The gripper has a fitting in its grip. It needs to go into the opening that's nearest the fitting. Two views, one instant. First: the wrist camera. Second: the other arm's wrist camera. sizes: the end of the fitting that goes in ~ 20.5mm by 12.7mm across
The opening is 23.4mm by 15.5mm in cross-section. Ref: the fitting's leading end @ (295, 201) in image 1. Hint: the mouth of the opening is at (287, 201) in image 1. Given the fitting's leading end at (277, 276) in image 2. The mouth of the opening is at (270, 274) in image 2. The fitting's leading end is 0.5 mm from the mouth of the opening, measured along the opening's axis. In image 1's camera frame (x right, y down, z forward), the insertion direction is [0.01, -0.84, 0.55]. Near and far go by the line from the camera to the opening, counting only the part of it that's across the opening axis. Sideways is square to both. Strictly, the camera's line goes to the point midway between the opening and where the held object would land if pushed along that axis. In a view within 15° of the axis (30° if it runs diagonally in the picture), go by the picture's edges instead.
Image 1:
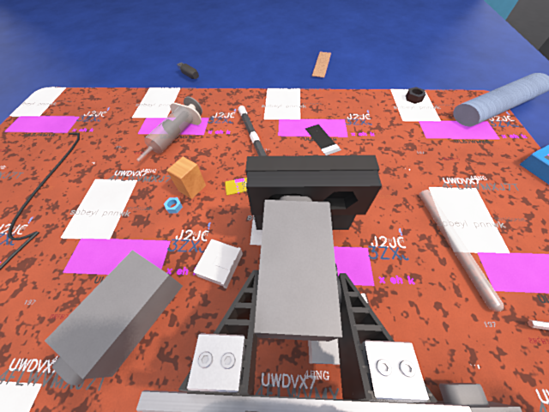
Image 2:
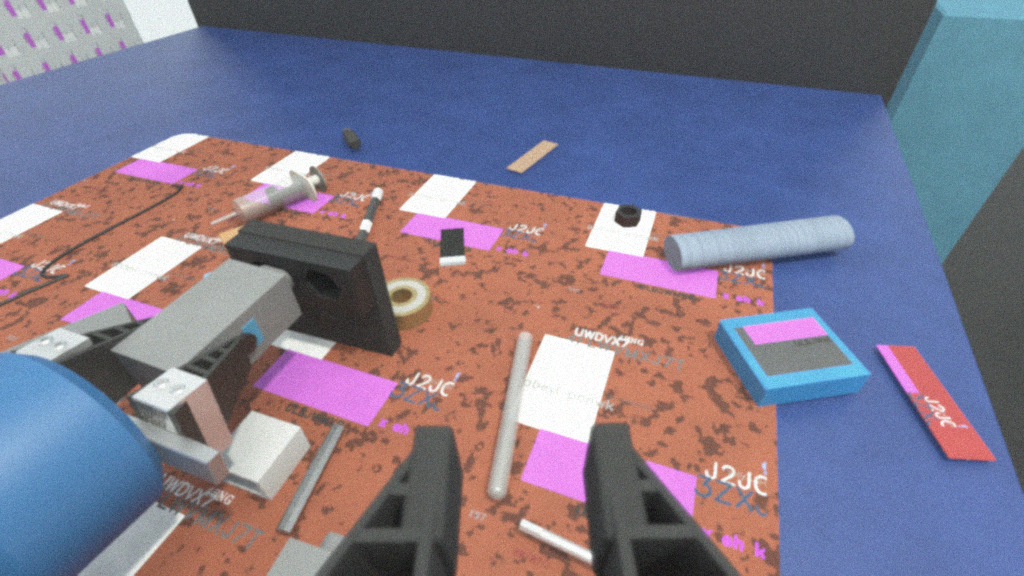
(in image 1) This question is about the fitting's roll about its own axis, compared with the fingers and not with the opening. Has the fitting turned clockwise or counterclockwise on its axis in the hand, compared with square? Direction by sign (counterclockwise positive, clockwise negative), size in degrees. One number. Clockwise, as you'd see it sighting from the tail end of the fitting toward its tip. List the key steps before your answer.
Across its tip, its midline runs from (279, 201) to (310, 202)
Square in the fingers, that would run from (279, 201) to (310, 202)
So it's rolled about 0°
=> 0
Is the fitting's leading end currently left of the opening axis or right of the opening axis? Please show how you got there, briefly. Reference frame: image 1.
Tip at (295, 201), opening at (287, 201)
Gap along the axis ≈ 0.5 mm
Pushed straight in, it lands at (295, 201)
Its miss has a component of 8.1 px right
Scale that way ≈ 1.6 px/mm
Offset = 8.1 / 1.6 = 5.1 mm
=> right
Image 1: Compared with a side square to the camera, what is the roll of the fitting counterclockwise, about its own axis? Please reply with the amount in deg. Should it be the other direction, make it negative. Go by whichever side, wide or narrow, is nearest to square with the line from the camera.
-4
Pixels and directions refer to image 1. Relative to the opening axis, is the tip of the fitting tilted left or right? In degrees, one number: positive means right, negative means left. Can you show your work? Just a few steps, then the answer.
Tip at (295, 201)
50 mm back along its center line: (295, 282)
If it were straight, that would be at (299, 282)
The difference has a component of 3.8 px left
At about 1.97 px/mm, that's 3.8 / 1.97 = 1.9 mm
Its tail end leans asin(1.9 / 50) = 2° that way, so its tip points right
=> 2
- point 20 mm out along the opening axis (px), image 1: (287, 229)
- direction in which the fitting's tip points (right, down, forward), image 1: [0.05, -0.84, 0.54]
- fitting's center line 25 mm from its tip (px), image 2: (243, 307)
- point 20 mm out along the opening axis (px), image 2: (244, 298)
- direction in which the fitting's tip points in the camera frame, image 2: [0.36, -0.63, 0.69]
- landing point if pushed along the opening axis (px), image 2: (278, 275)
